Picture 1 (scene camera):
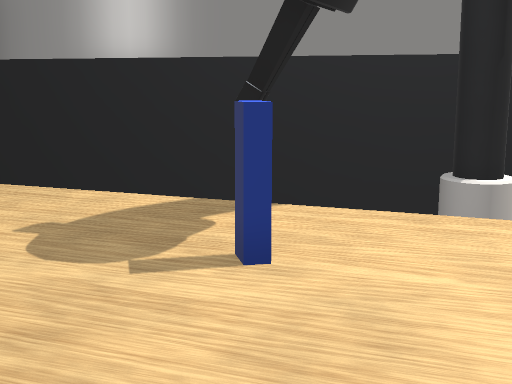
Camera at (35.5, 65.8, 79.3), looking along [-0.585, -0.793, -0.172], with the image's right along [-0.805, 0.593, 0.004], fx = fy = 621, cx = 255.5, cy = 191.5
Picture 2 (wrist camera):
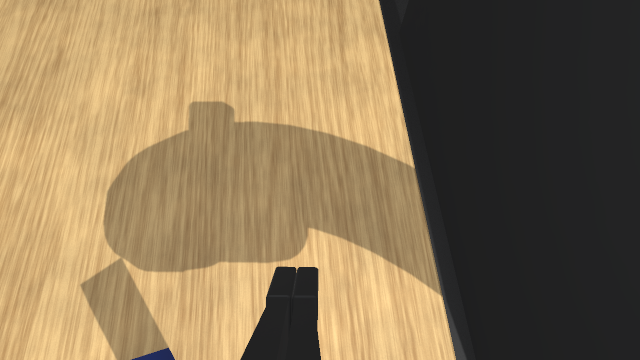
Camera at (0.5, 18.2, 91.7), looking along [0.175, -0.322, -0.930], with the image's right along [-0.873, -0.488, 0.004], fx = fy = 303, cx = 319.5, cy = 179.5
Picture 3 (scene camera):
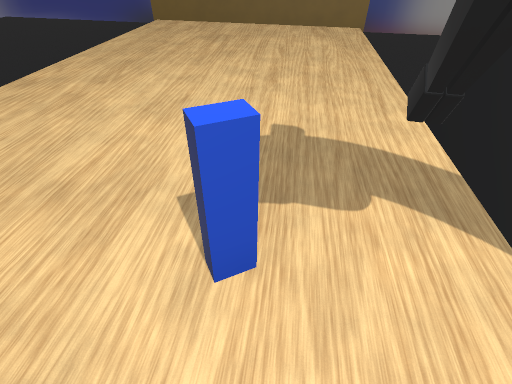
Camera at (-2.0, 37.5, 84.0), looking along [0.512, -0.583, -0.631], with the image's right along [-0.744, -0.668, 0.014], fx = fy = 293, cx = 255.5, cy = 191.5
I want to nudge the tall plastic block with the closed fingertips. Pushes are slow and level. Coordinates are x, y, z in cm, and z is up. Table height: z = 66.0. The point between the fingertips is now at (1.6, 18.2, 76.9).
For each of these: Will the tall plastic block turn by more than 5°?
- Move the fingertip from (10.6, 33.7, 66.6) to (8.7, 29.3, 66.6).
No.
